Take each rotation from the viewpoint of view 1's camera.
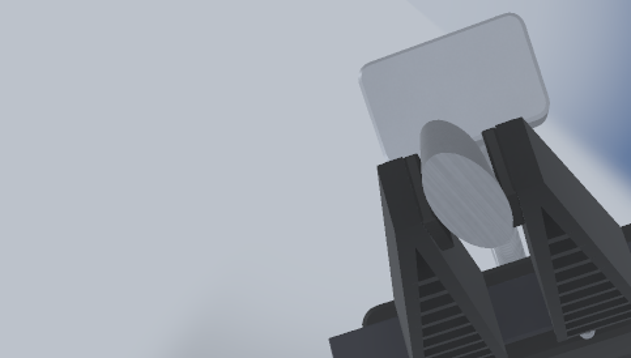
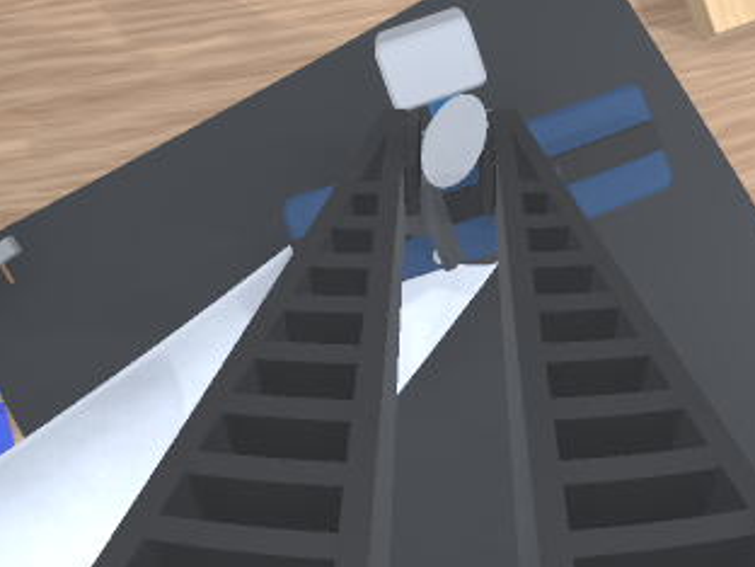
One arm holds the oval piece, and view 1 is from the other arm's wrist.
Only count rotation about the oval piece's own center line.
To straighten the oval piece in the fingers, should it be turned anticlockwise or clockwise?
clockwise

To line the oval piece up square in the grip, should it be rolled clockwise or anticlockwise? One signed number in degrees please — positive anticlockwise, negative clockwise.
-22

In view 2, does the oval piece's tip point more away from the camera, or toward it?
away
